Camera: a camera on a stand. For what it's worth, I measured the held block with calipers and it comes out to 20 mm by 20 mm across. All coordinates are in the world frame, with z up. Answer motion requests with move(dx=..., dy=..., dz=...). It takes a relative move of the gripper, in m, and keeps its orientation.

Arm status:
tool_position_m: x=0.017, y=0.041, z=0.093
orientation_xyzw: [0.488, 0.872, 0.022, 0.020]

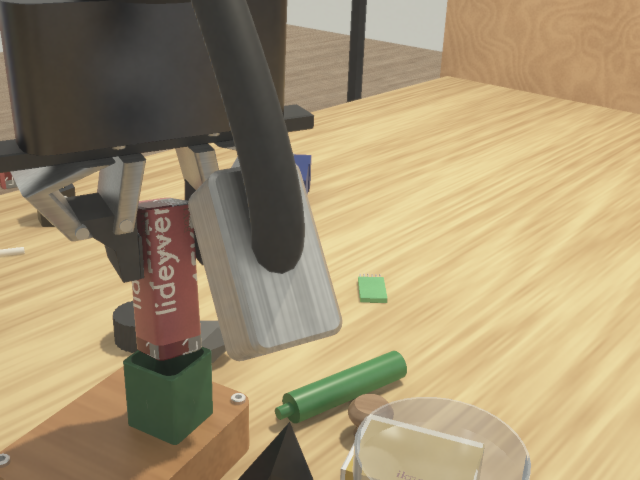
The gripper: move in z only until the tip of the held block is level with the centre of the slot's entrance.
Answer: move(dx=0.000, dy=0.000, dz=-0.003)
